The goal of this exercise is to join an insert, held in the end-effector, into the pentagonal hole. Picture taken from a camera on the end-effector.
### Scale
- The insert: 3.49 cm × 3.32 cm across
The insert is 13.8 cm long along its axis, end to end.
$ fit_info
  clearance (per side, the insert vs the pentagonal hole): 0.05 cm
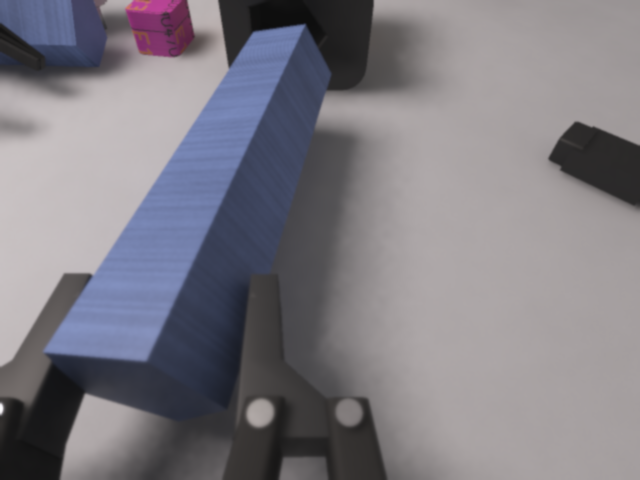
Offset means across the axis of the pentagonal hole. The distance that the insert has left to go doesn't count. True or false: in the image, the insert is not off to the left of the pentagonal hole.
True
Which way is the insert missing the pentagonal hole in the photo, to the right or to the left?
It's missing it to the right.
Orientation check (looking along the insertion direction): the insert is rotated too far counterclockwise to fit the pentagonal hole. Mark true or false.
False
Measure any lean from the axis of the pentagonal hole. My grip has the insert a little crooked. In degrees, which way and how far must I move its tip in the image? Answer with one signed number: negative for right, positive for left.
10°
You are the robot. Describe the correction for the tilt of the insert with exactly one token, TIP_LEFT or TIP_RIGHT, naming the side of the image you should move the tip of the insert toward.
TIP_LEFT
